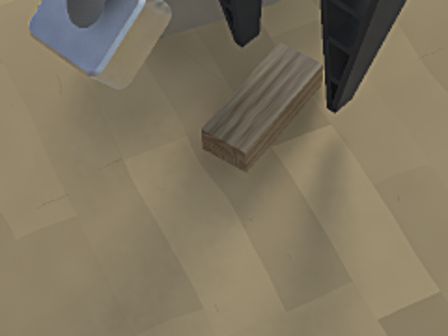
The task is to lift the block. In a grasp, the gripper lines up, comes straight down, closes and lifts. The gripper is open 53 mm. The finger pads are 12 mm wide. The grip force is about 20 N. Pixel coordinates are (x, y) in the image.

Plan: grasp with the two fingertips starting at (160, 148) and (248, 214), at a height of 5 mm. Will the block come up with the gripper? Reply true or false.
false
